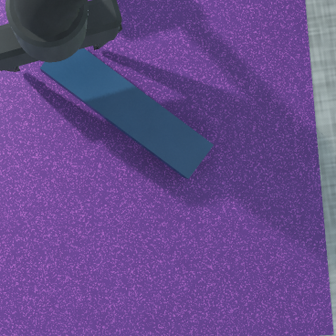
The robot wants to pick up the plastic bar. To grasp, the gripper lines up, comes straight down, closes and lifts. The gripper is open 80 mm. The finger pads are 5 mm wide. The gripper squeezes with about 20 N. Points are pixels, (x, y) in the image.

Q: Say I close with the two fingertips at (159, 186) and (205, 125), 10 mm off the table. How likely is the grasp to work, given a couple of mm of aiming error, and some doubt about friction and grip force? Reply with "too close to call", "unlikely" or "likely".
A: likely
